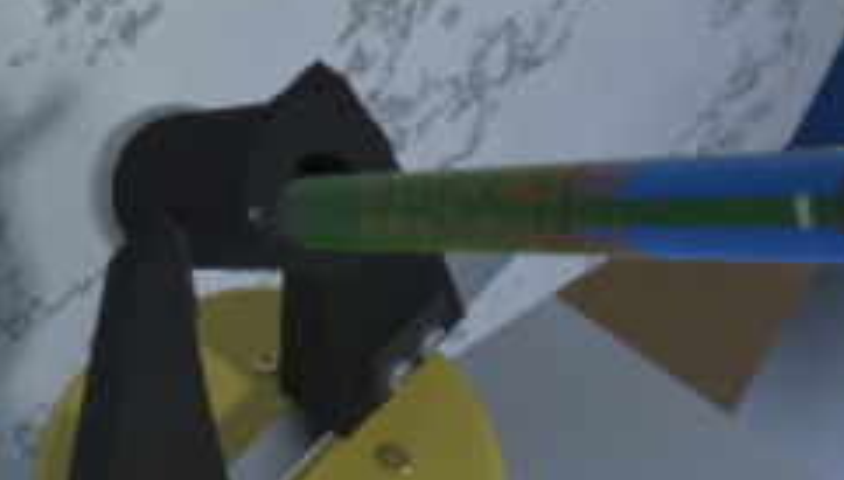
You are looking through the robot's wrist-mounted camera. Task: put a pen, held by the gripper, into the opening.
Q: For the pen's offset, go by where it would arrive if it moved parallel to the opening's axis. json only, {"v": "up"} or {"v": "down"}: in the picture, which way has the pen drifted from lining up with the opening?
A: {"v": "down"}

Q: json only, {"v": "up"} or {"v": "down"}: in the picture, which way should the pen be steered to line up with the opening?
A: {"v": "up"}

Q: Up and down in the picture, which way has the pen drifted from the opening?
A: Down

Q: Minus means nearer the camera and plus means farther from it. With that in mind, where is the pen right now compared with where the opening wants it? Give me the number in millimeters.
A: -12 mm

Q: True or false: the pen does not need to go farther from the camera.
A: False

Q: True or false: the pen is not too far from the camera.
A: True

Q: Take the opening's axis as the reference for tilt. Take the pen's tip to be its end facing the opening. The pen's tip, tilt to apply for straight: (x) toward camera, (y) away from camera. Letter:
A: x

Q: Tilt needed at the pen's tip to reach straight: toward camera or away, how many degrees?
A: Toward, 8°

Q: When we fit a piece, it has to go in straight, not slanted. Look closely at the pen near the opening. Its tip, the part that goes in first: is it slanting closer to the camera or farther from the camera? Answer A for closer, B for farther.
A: B
